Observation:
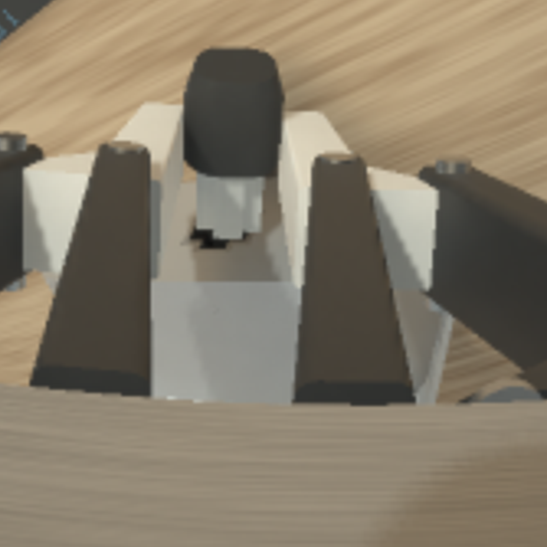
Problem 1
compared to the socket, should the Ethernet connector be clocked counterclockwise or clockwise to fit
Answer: clockwise

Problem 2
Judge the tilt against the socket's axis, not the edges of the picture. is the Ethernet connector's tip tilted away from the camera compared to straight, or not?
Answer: yes

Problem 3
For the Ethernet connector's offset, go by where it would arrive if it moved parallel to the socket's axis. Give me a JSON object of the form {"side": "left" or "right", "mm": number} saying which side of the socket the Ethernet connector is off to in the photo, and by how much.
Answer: {"side": "right", "mm": 1.6}

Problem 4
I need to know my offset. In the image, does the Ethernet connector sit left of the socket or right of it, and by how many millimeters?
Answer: Right of it, 1.6 mm

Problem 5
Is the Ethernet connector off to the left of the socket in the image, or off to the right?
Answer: It's off to the right.

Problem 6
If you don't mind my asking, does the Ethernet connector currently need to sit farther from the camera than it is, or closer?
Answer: farther

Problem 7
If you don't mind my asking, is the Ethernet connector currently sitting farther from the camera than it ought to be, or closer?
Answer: closer

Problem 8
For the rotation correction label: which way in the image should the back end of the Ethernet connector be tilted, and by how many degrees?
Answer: Left, 19°

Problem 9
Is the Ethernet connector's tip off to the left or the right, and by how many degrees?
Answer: The left, 19°
